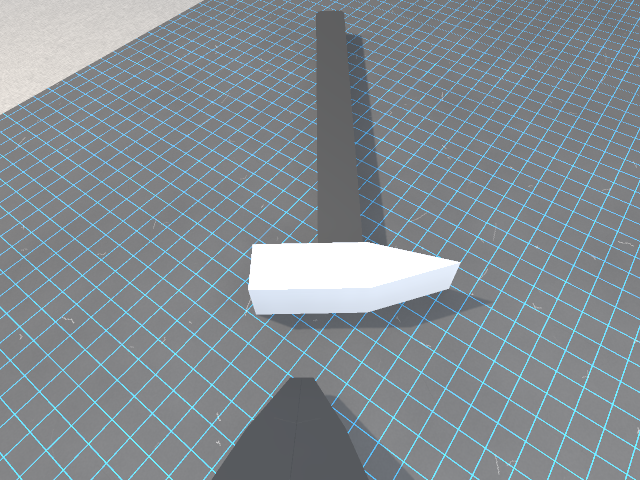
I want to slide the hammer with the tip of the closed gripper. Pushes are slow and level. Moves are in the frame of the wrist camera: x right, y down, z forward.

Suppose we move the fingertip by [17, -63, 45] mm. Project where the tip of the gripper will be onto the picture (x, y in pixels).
[343, 214]

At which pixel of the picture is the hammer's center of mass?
[334, 249]

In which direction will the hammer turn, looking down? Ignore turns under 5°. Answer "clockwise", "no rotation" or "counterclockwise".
no rotation
